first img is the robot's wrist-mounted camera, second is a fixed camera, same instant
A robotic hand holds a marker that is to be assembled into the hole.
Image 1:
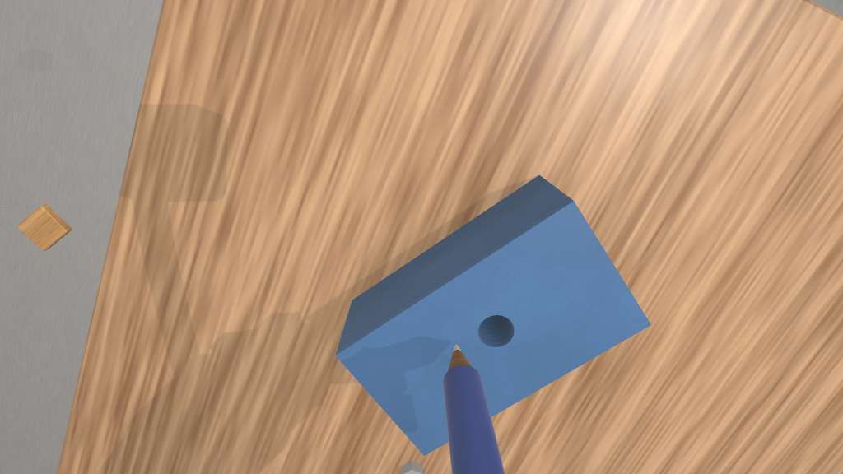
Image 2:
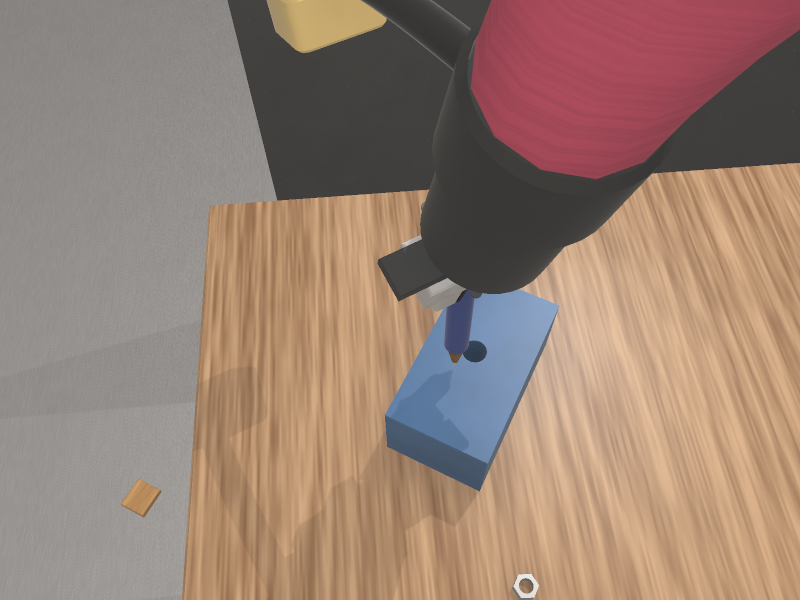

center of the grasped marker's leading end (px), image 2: (454, 364)
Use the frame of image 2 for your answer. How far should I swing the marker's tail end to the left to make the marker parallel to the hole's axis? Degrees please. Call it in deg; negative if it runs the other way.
-0.8
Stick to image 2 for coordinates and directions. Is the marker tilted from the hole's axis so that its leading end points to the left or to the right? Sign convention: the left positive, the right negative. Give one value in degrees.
-0.8
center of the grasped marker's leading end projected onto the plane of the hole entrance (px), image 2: (454, 368)
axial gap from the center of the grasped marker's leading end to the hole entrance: 4.6 mm
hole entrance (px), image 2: (474, 351)
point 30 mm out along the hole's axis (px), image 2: (478, 327)
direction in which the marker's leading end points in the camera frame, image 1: [-0.02, -0.28, 0.96]
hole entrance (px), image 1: (496, 331)
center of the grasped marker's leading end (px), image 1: (456, 346)
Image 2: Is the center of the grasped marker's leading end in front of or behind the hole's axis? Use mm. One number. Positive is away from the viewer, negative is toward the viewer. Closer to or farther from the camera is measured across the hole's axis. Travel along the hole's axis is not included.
-13.6
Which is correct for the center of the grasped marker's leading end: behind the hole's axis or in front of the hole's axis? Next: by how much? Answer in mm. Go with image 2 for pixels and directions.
13.6 mm in front
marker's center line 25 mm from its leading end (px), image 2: (456, 344)
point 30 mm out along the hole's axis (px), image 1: (509, 374)
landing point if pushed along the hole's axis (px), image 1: (455, 340)
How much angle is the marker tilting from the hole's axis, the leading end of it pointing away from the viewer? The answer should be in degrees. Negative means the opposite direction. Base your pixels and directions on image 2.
-1.7
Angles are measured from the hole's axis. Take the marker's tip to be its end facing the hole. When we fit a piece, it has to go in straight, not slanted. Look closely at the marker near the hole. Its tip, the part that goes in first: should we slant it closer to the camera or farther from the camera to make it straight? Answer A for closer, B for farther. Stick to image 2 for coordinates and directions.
B
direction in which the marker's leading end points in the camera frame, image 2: [0.01, 0.55, 0.84]
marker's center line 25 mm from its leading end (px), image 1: (462, 381)
